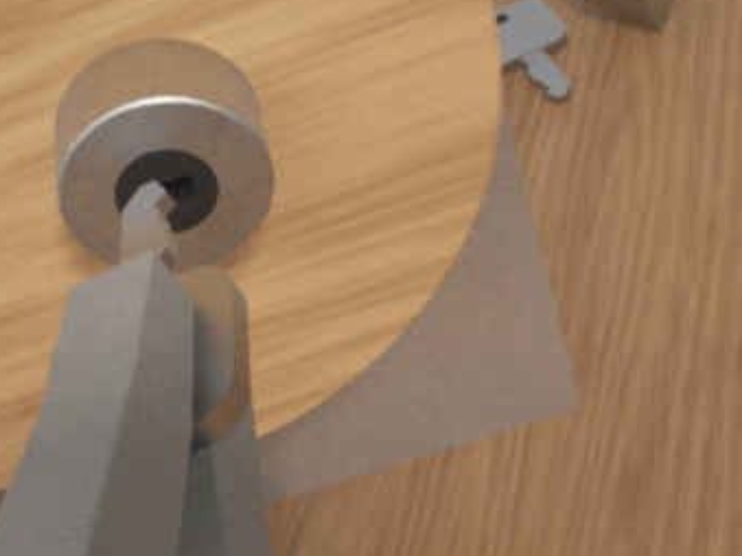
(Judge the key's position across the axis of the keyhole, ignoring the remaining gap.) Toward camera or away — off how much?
2.9 mm toward the camera.
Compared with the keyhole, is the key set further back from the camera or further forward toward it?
Further forward
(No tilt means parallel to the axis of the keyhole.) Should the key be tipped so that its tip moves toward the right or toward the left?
Its tip should move toward the left.
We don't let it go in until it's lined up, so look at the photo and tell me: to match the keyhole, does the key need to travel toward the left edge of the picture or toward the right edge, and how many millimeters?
Toward the right edge, 1.6 mm
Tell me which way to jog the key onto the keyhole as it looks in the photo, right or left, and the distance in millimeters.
Right, 1.6 millimeters
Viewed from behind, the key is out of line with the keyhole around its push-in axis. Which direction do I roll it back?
Clockwise
